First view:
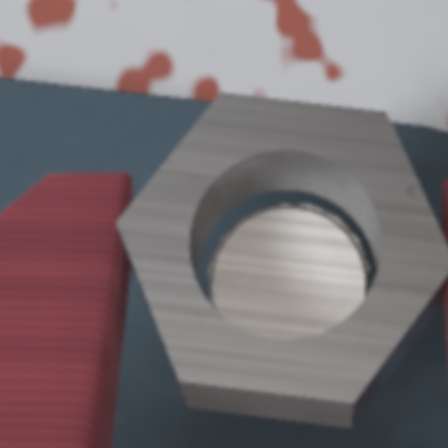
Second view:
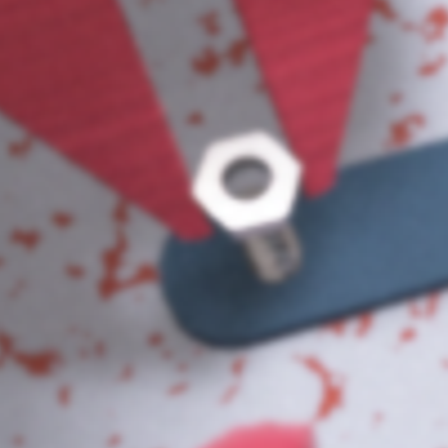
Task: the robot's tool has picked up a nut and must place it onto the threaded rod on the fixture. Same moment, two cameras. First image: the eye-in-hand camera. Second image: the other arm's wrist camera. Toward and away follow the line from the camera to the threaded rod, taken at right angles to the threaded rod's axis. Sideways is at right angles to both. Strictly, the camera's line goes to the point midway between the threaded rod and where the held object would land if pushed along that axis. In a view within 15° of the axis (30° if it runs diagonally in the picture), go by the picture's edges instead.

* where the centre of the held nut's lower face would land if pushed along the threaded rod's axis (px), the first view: (286, 285)
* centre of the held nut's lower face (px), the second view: (251, 195)

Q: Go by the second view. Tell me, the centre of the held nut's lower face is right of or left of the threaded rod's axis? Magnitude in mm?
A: right, 0.1 mm
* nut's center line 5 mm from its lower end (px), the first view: (285, 252)
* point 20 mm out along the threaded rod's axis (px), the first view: (290, 241)
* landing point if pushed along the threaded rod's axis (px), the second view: (256, 206)

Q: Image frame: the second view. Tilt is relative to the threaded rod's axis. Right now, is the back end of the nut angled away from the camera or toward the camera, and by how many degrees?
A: Toward the camera, 8 degrees

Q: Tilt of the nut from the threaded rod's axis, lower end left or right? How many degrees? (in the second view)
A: left, 1°

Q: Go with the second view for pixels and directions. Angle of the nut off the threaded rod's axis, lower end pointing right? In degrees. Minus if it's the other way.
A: -1
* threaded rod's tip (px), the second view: (255, 206)
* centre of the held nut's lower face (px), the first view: (287, 277)
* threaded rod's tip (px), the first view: (288, 285)
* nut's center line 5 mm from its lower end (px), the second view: (248, 183)
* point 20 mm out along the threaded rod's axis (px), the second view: (232, 145)
